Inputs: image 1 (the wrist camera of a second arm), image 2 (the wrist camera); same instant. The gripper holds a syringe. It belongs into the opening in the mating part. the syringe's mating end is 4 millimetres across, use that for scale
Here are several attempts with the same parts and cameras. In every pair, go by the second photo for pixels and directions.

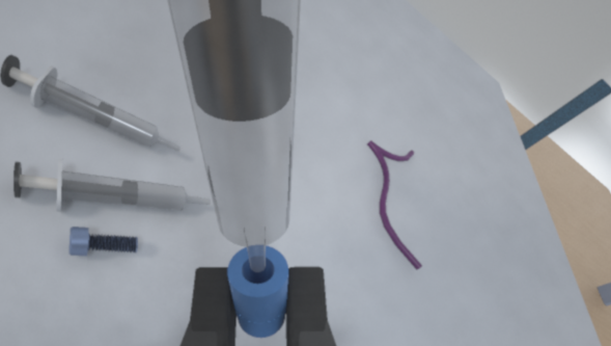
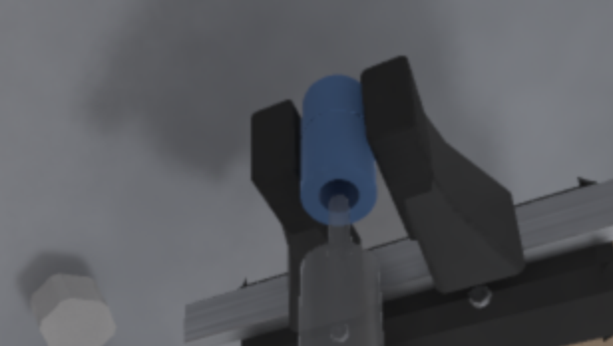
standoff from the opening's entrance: 1.5 mm

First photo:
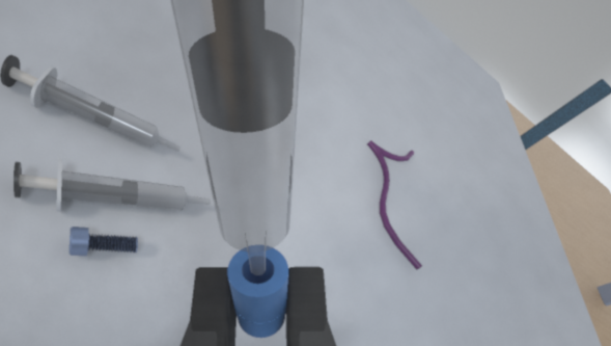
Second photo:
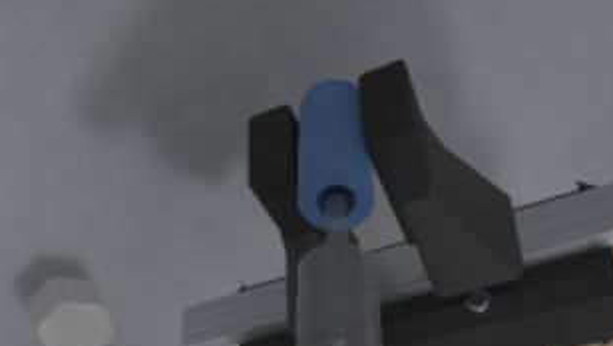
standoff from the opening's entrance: 0.2 mm

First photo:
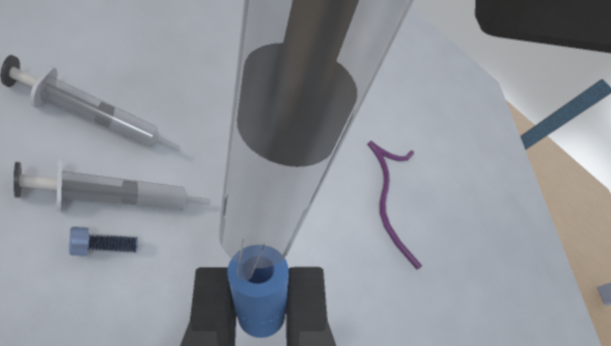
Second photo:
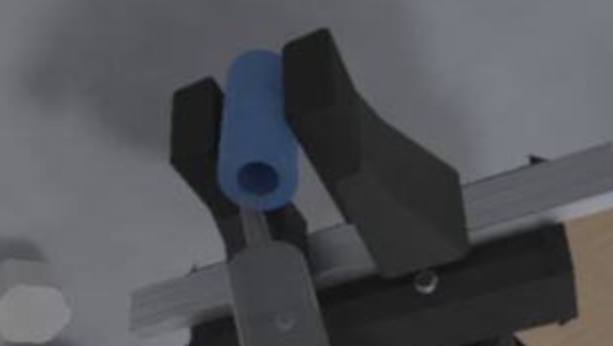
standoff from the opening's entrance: 1.5 mm

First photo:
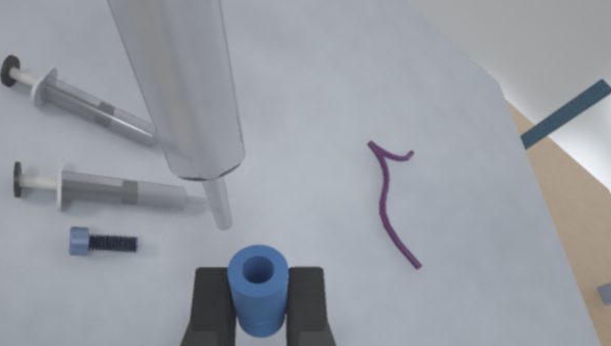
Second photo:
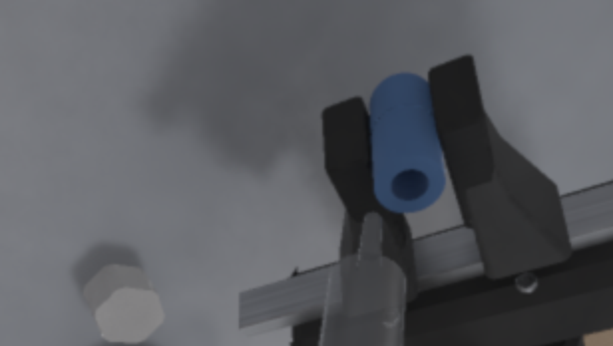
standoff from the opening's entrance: 10.4 mm
